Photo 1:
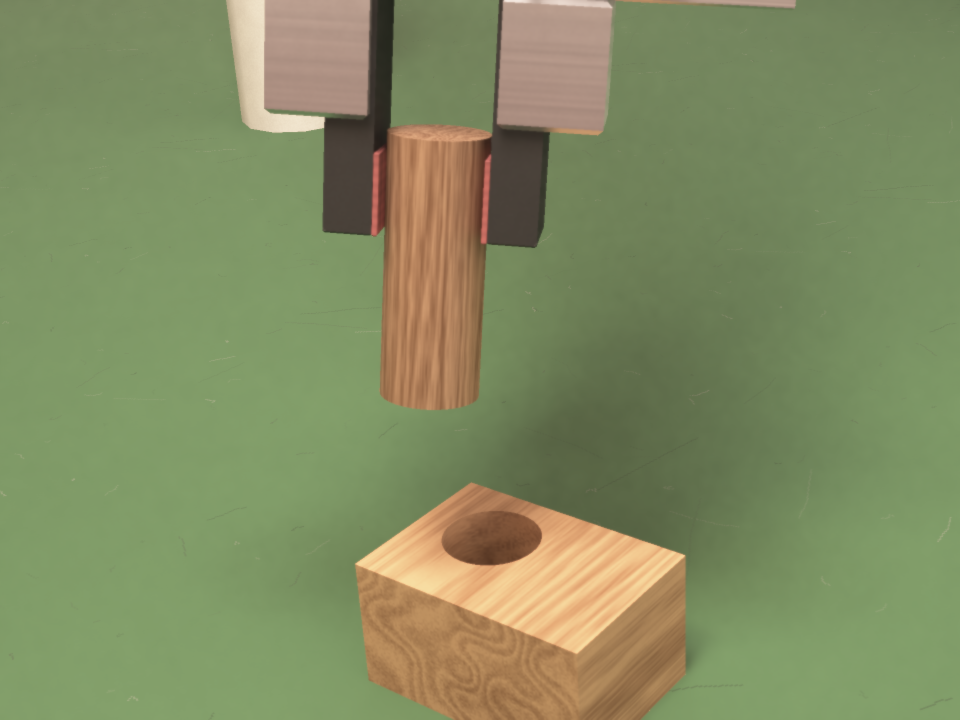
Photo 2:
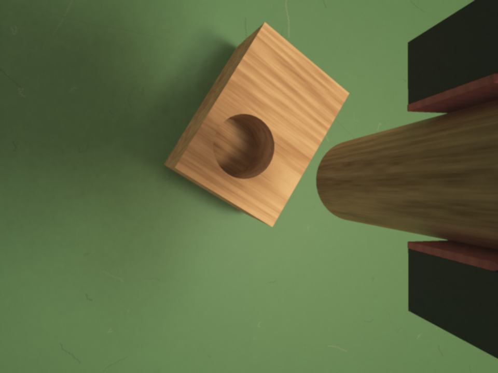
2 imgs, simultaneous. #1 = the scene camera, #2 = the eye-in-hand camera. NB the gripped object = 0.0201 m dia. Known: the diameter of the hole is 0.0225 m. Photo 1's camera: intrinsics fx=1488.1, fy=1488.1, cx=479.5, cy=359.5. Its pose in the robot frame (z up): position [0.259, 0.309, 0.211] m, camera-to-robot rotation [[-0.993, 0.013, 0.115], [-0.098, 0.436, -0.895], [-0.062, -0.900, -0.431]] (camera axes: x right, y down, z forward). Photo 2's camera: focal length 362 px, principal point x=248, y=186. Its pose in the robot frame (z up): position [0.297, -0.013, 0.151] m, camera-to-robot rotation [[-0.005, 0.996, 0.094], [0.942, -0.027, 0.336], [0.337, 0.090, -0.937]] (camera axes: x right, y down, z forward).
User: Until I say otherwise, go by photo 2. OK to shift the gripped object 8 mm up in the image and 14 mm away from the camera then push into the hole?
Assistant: Not yet. That move goes the wrong way. Tilt the gripped object's tail end 5° down in the image and 9° away from the camera, pivoting on its leading end. Shift the gripped object 8 mm up in the image and 14 mm towards the camera. Then guide it straight in.
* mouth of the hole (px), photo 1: x=491, y=537
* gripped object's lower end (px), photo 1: x=429, y=393
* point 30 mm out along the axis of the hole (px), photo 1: x=483, y=418
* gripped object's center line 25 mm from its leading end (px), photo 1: x=434, y=273
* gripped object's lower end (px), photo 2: x=354, y=180
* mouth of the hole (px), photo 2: x=244, y=146
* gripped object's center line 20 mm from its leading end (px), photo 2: x=402, y=178
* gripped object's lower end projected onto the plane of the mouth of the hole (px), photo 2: x=281, y=171
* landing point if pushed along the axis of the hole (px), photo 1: x=444, y=572
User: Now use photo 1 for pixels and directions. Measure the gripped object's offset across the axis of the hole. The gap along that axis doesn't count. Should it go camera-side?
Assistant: No.
